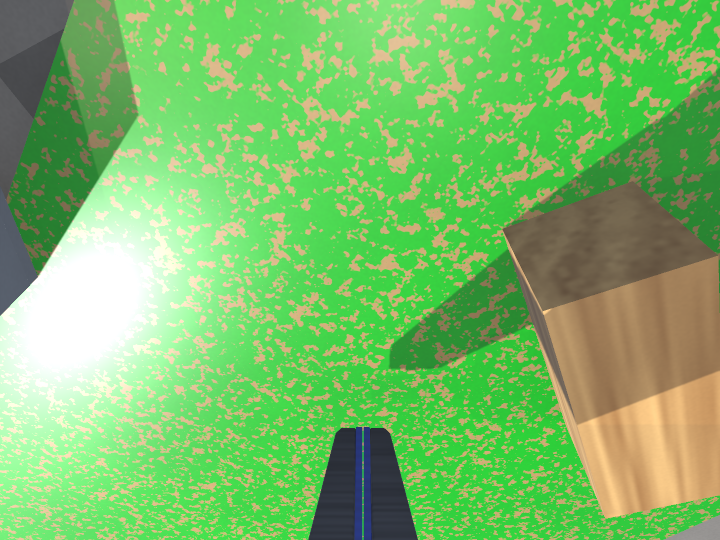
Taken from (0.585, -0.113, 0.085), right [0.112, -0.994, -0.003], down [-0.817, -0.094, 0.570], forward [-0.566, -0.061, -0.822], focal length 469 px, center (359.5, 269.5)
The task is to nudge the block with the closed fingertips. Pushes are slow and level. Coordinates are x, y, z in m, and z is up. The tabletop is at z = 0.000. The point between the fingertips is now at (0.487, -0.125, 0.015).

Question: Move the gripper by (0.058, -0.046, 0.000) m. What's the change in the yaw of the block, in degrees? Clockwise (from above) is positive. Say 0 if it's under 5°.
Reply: 39
